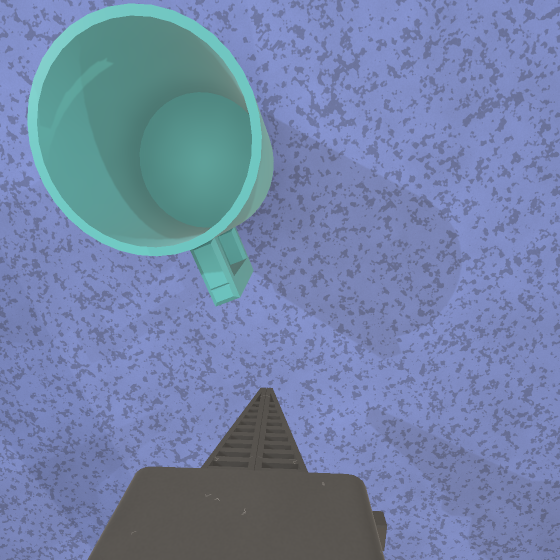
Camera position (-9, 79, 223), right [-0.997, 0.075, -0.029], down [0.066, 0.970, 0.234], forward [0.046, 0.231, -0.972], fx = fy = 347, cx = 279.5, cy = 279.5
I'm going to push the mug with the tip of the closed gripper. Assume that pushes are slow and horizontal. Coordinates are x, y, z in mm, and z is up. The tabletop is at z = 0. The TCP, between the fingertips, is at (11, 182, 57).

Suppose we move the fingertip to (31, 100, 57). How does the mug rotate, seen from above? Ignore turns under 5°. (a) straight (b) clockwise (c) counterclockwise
a

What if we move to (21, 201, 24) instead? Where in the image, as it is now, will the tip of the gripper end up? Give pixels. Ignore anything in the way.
(257, 394)

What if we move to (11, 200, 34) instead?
(271, 400)
